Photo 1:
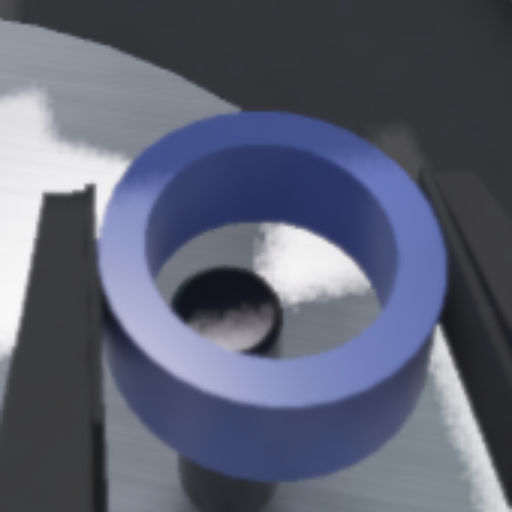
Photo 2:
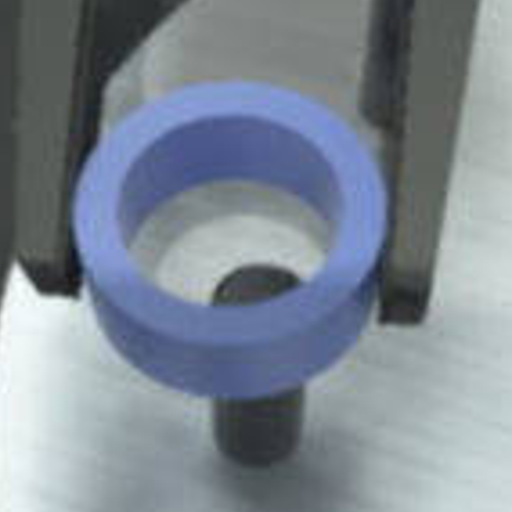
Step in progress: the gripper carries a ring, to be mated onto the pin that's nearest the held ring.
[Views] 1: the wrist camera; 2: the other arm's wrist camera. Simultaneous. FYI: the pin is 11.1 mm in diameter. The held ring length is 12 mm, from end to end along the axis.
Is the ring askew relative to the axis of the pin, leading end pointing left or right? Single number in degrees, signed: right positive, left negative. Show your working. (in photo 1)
Leading end at [264, 322]
10 mm back along its center line: [269, 256]
If it were straight, that would be at [265, 256]
The difference has a component of 4.3 px right
At about 11.16 px/mm, that's 4.3 / 11.16 = 0.4 mm
Its back end leans asin(0.4 / 10) = 2° that way, so its leading end points left
So: -2

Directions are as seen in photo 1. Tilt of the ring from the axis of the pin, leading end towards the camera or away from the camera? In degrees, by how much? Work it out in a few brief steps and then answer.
Leading end at [264, 322]
10 mm back along its center line: [269, 256]
If it were straight, that would be at [265, 256]
The difference has a component of 0.5 px away from the camera
At about 9.51 px/mm, that's 0.5 / 9.51 = 0.1 mm
Its back end leans asin(0.1 / 10) = 1° that way, so its leading end points towards the camera
So: 1 degree towards

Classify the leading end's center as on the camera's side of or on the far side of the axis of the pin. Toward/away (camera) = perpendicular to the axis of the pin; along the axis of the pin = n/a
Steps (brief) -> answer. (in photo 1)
Photo 1: leading end at [264, 322], pin at [226, 308]
Photo 2: leading end at [233, 269], pin at [262, 303]
Let g be the gap along the axis, d the offset away from photo 1's camera, and s the offset to the right in photo 1
s ≈ 3.7 mm
In photo 1 it looks -1.2 mm out along the axis: 0.56 g + 0.83 d - 0.02 s = -1.2
In photo 2 it looks 3.5 mm out along the axis: 0.5 g - 0.85 d + 0.16 s = 3.5
Solving: g = 1.6 mm, d = -2.5 mm
So: Camera's side

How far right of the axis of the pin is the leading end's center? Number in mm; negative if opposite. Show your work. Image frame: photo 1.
Leading end at [264, 322], pin at [226, 308]
Gap along the axis ≈ 1.6 mm
Pushed straight on, it lands at [264, 332]
Its miss has a component of 38.3 px right
Scale that way ≈ 10.47 px/mm
Offset = 38.3 / 10.47 = 3.7 mm
So: 3.7
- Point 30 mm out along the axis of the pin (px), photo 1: [222, 95]
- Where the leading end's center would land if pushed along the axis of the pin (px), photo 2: [233, 277]

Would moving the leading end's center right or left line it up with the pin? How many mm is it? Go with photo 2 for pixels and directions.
3.1 mm right

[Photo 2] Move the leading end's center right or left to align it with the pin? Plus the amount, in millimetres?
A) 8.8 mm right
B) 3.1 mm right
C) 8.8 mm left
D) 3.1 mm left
B
